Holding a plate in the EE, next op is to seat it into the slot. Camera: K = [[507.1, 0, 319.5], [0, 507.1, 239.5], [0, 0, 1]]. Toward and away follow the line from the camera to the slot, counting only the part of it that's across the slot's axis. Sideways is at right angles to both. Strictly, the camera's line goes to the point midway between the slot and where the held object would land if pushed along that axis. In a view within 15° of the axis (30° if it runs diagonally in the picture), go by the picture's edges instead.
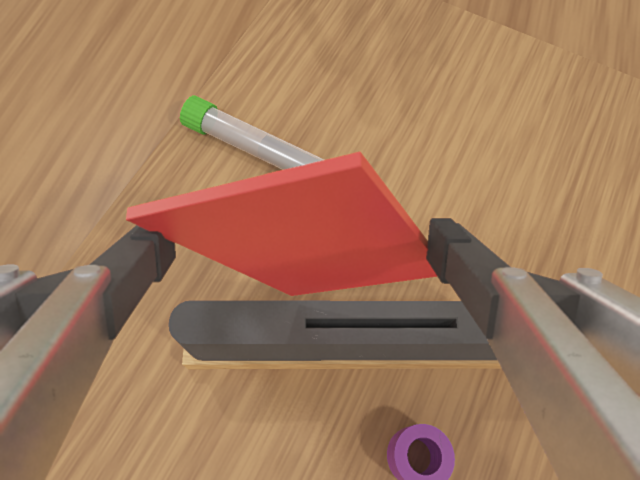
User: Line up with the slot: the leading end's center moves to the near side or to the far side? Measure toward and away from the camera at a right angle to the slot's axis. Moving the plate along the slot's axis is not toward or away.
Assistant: Near side
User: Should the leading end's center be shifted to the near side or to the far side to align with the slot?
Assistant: Near side
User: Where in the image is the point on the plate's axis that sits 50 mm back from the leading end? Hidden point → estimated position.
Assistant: [300, 237]
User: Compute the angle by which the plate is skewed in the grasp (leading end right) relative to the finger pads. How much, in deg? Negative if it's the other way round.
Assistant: 27
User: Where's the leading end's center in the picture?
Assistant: [364, 282]
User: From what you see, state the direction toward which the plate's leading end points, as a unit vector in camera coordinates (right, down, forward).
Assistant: [0.41, 0.31, 0.86]
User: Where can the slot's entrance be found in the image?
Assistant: [381, 323]
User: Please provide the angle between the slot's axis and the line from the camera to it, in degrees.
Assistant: 17°
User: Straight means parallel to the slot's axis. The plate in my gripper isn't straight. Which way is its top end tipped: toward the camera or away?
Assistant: Toward the camera.
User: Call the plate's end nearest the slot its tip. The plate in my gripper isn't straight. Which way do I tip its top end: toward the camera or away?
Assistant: Away from the camera.
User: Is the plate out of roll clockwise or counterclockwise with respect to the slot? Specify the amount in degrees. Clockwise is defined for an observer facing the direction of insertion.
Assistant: 0°
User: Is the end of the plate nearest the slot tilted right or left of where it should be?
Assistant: right
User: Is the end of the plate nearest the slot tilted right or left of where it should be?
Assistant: right
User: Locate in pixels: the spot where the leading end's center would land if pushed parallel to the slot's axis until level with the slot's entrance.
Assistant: [357, 299]
